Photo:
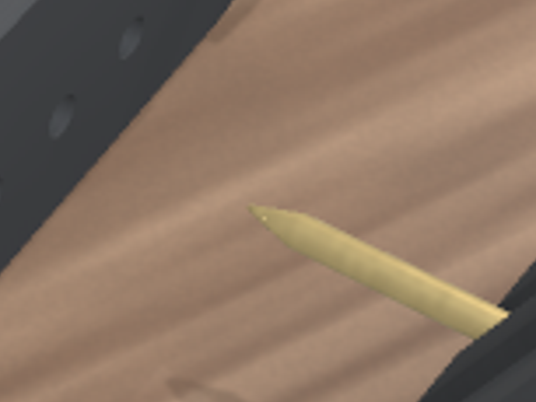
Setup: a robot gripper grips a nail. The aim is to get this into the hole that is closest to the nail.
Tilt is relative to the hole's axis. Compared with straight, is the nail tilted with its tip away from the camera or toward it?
It's tilted with its tip away from the camera.

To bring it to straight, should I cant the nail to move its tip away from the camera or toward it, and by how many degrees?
Tip toward the camera, 5°

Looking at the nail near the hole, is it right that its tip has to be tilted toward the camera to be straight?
Yes
